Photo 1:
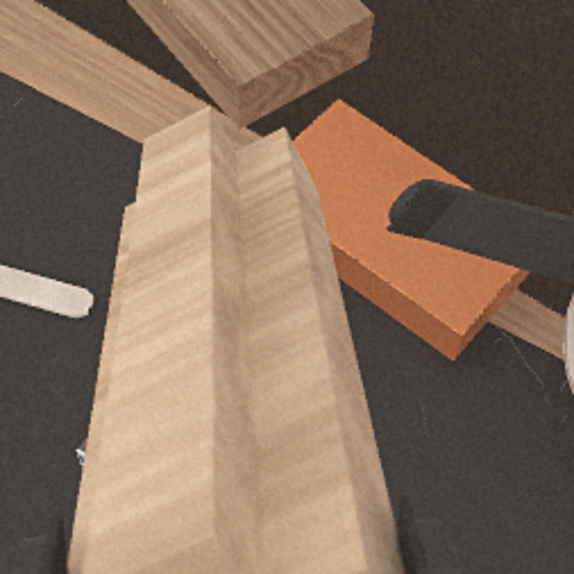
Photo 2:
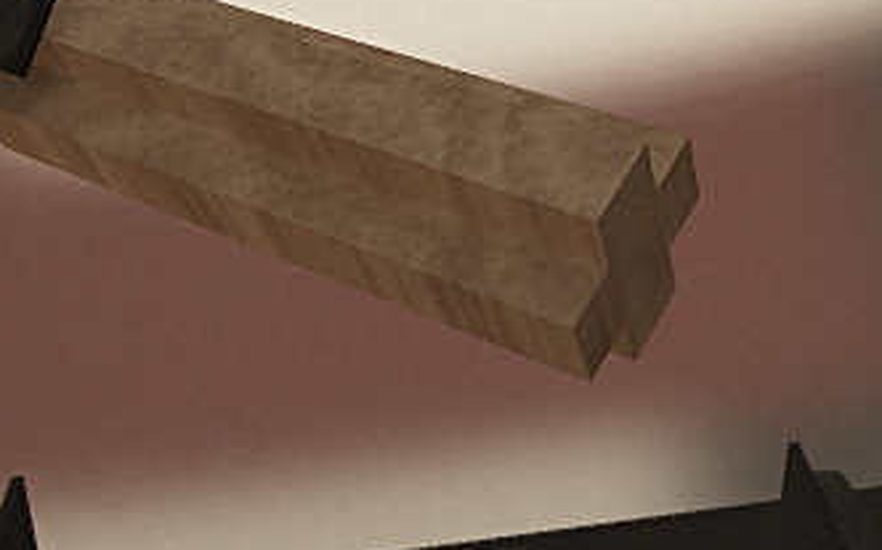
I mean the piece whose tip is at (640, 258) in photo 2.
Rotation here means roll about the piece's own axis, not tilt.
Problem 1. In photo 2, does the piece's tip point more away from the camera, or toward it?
toward
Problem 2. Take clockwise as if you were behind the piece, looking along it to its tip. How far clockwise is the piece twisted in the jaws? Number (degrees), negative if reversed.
-27
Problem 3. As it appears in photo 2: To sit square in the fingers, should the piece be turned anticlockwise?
yes
